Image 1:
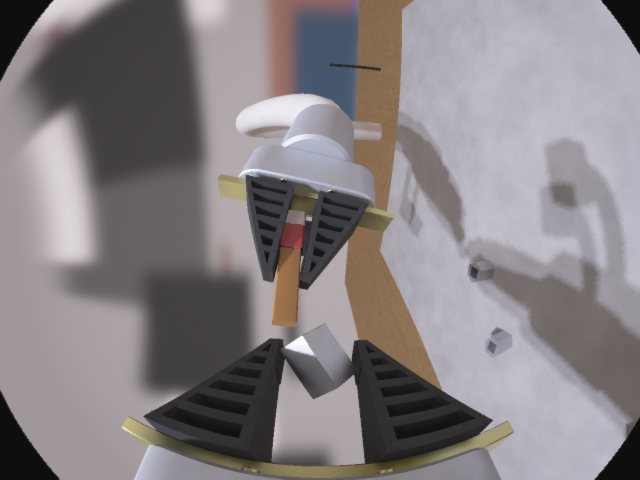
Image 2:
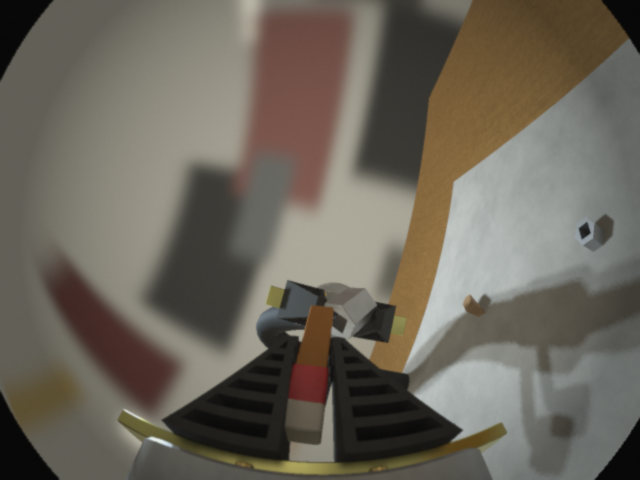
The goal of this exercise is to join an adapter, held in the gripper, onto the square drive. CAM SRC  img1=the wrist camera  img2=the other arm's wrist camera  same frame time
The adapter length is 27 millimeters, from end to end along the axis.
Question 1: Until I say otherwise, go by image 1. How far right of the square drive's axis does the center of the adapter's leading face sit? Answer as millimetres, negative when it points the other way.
9.7

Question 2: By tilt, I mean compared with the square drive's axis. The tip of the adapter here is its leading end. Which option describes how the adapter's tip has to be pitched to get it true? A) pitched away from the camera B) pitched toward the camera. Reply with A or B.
A

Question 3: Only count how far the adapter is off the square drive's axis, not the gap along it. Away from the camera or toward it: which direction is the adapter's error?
Toward the camera.

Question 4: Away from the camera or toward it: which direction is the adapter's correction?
Away from the camera.

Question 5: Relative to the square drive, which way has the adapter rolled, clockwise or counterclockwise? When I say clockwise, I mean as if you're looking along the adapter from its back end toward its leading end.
Counterclockwise

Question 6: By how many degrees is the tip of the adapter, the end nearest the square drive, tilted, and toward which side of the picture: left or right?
34° to the left
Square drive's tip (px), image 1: (284,323)
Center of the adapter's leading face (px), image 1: (302,337)
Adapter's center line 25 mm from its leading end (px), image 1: (332,380)
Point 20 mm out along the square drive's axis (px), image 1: (281,360)
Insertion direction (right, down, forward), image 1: [0.00, -0.81, 0.59]
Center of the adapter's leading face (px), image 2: (336,321)
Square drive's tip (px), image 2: (321,315)
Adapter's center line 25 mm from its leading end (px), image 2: (358,304)
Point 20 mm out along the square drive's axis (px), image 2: (325,296)
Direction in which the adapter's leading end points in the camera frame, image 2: [-0.63, 0.21, -0.74]
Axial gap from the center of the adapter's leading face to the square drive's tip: 8.5 mm
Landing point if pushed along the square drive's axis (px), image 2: (336,330)
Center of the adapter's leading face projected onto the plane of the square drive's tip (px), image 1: (303,320)
